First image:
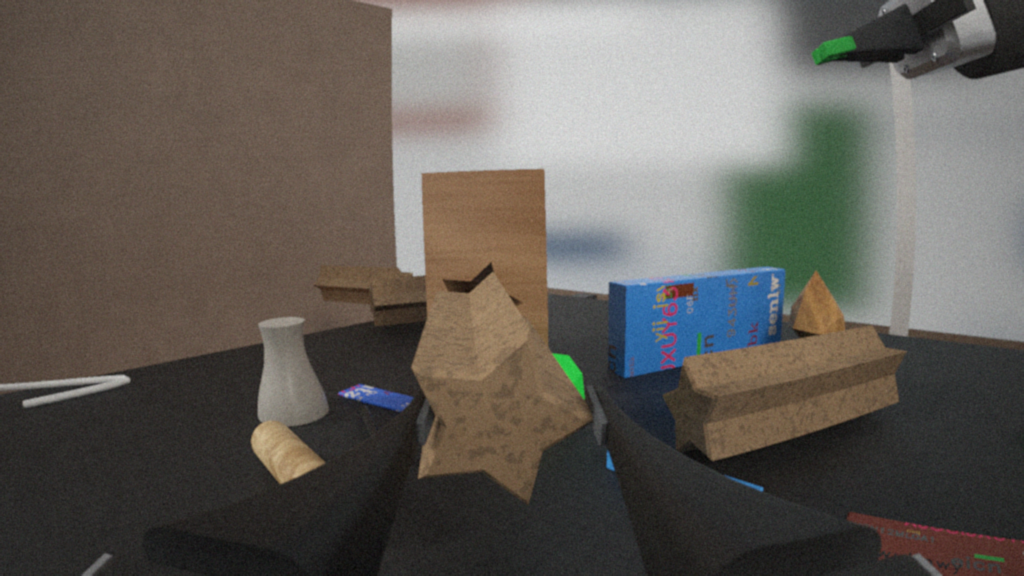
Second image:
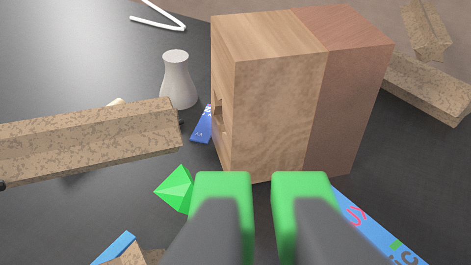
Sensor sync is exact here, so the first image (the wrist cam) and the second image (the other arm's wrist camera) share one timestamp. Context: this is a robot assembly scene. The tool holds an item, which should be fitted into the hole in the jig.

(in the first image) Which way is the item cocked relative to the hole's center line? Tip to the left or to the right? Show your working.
Tip at [477, 319]
50 mm back along its center line: [482, 345]
If it were straight, that would be at [468, 349]
The difference has a component of 14.0 px to the right
At about 2.86 px/mm, that's 14.0 / 2.86 = 4.9 mm
Its tail end leans asin(4.9 / 50) = 6° that way, so its tip points to the left
Answer: left

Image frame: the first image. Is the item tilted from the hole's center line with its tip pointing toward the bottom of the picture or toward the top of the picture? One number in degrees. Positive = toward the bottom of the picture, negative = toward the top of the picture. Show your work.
Tip at [477, 319]
50 mm back along its center line: [482, 345]
If it were straight, that would be at [468, 349]
The difference has a component of 3.9 px toward the top of the picture
At about 2.76 px/mm, that's 3.9 / 2.76 = 1.4 mm
Its tail end leans asin(1.4 / 50) = 2° that way, so its tip points toward the bottom of the picture
Answer: +2
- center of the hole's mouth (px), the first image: [479, 303]
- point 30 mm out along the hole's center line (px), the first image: [474, 316]
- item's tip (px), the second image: [176, 124]
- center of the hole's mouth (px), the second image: [219, 116]
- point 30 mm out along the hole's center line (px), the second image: [178, 122]
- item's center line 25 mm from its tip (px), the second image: [141, 131]
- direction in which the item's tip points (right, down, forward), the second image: [0.93, -0.20, 0.32]
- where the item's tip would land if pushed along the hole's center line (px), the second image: [219, 118]
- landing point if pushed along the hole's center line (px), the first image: [481, 305]
